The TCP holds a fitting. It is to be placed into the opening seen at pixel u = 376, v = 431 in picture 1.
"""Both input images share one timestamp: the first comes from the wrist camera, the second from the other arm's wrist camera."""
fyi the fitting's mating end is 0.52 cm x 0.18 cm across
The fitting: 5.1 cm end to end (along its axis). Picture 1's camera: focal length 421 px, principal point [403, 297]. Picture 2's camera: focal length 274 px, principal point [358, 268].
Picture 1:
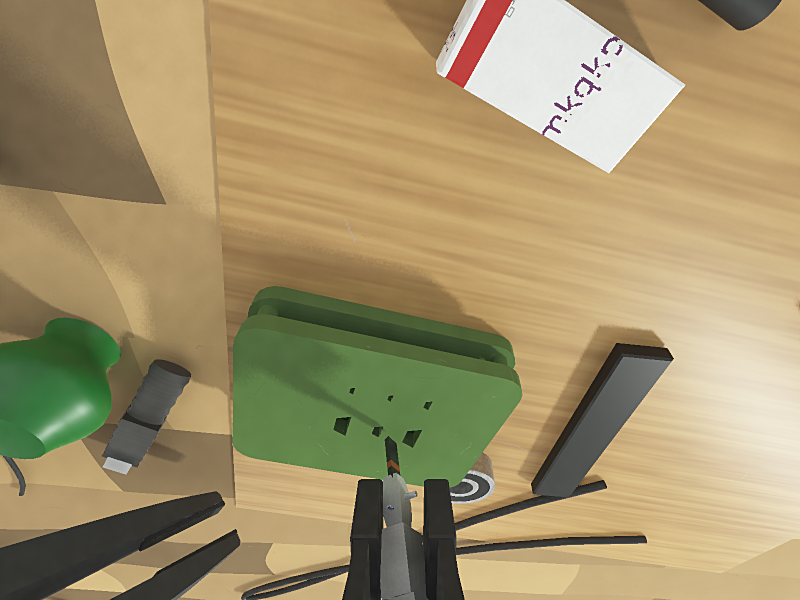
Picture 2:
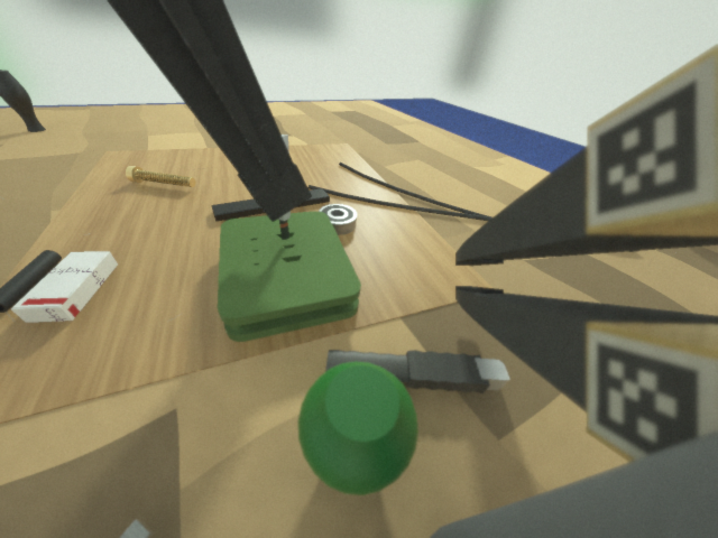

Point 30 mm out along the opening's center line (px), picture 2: [283, 195]
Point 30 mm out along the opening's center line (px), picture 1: [366, 538]
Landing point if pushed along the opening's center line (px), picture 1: [390, 433]
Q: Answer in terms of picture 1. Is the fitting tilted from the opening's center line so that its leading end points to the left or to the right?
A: Left
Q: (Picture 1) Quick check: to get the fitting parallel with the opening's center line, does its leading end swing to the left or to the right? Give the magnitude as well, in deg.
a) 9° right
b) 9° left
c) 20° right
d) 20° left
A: a
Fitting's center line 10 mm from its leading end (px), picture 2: [284, 221]
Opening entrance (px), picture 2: [289, 246]
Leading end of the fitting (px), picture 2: [286, 238]
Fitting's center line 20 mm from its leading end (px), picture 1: [397, 509]
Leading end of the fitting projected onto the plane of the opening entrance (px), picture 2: [286, 242]
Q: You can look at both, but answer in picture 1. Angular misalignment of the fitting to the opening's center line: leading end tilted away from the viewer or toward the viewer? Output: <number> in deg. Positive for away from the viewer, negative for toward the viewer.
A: -1
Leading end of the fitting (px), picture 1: [389, 440]
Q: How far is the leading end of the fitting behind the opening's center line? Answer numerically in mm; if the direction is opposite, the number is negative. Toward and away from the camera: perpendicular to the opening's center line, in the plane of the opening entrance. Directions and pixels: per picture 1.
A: 0.2
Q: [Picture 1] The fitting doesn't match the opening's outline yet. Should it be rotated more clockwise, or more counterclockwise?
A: It should be rotated more clockwise.
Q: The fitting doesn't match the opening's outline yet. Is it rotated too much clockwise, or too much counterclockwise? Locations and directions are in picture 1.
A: It's rotated too much counterclockwise.
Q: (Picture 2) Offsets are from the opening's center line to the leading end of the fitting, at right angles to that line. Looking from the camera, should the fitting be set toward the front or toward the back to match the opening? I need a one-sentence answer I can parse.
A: It should be set toward the front.
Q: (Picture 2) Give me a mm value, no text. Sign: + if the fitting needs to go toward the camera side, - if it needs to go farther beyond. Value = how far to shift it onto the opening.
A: 4.1
